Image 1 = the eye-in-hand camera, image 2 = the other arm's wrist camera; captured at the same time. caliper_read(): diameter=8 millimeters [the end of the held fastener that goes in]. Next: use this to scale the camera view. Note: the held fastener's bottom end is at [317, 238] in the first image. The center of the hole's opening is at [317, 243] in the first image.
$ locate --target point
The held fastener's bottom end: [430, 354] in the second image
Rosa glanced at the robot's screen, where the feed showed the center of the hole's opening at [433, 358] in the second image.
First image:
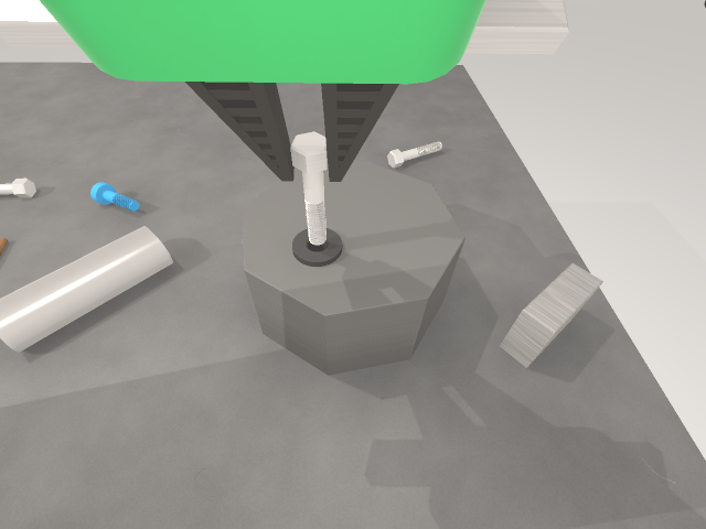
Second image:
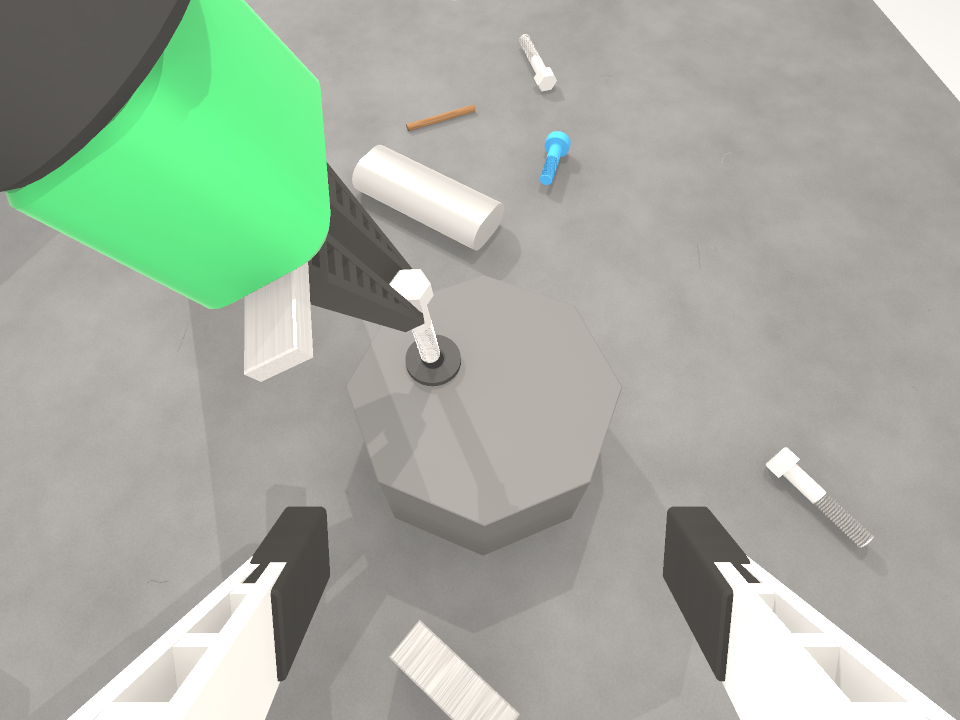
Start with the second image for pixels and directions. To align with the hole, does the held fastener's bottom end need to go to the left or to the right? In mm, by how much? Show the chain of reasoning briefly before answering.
Lower end at [430, 354], hole at [433, 358]
Gap along the axis ≈ 3.9 mm
Pushed straight in, it lands at [431, 359]
Its miss has a component of 2.0 px to the left
Scale that way ≈ 2.45 px/mm
Offset = 2.0 / 2.45 = 0.8 mm
=> 0.8 mm right

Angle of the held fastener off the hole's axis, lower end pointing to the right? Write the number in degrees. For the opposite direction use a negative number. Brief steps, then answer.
Lower end at [430, 354]
30 mm back along its center line: [418, 314]
If it were straight, that would be at [425, 313]
The difference has a component of 6.7 px to the left
At about 2.79 px/mm, that's 6.7 / 2.79 = 2.4 mm
Its upper end leans asin(2.4 / 30) = 5° that way, so its lower end points to the right
=> 5
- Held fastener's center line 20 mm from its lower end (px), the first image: [315, 206]
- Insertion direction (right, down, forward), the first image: [-0.01, 0.68, 0.73]
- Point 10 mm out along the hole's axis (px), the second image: [431, 345]
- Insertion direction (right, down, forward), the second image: [0.00, 0.48, 0.88]
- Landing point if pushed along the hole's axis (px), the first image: [318, 245]
